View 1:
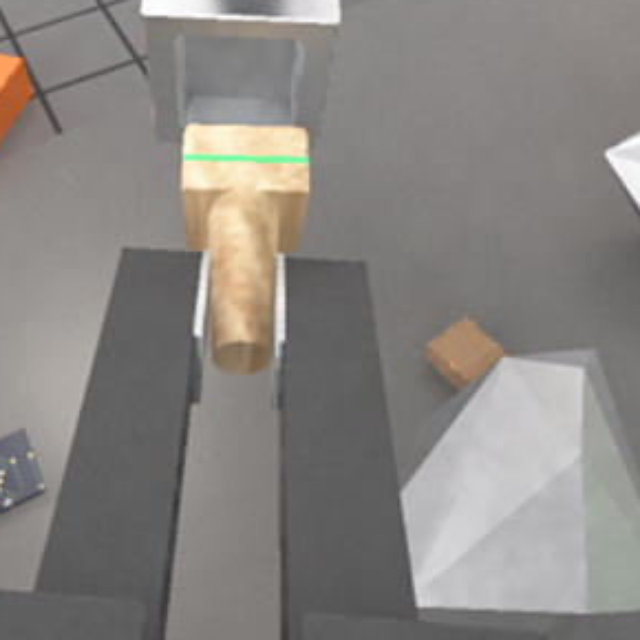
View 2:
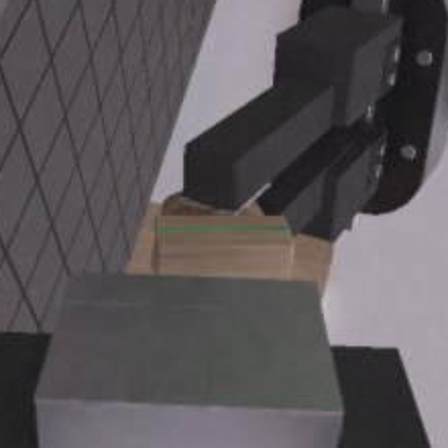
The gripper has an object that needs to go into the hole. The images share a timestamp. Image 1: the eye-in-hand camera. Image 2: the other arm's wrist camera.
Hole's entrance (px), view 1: (237, 89)
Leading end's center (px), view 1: (244, 161)
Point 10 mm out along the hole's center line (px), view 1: (235, 131)
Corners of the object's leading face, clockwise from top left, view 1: (187, 124), (304, 127), (292, 193), (192, 191)
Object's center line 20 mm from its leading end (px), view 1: (242, 268)
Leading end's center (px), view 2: (223, 285)
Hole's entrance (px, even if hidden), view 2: (190, 353)
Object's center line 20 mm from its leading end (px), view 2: (215, 235)
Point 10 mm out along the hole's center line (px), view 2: (191, 322)
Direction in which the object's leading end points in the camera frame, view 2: [0.06, 0.47, -0.88]
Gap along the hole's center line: 20.7 mm
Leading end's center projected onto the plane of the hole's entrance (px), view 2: (225, 346)
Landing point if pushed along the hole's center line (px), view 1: (248, 70)
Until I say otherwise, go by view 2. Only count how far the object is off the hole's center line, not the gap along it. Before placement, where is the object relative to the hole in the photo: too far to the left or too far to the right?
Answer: It's too far to the right.
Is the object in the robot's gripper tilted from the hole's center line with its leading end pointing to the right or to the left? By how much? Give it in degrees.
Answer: 5.2 degrees right
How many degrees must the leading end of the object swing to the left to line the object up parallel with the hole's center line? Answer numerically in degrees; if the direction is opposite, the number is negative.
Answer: 5.2
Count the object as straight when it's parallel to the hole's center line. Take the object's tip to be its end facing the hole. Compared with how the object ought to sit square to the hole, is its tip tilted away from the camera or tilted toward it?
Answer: Away from the camera
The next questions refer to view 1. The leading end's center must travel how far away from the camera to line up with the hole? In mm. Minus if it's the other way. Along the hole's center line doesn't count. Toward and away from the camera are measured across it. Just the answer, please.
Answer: 6.6
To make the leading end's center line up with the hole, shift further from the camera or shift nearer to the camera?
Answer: Further
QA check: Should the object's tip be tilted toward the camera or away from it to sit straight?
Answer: The tip should be tilted 5.2° away from the camera.
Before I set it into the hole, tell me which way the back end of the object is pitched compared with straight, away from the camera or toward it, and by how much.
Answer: Away from the camera by 5.2°
